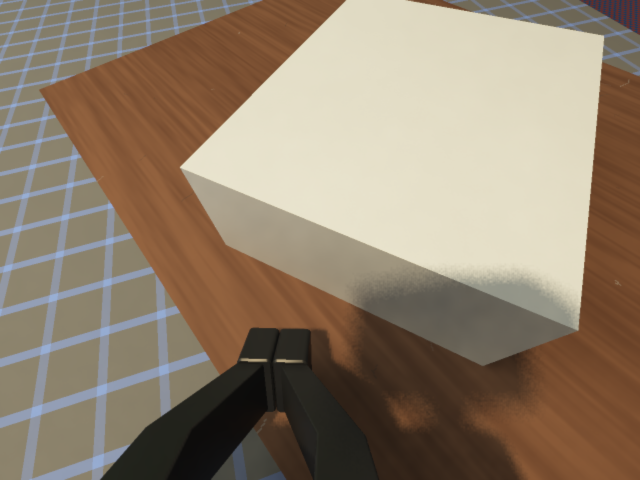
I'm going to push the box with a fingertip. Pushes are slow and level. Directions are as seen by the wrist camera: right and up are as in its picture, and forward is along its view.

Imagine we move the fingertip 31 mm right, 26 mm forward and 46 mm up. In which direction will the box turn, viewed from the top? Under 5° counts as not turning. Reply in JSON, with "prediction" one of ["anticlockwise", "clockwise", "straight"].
{"prediction": "straight"}
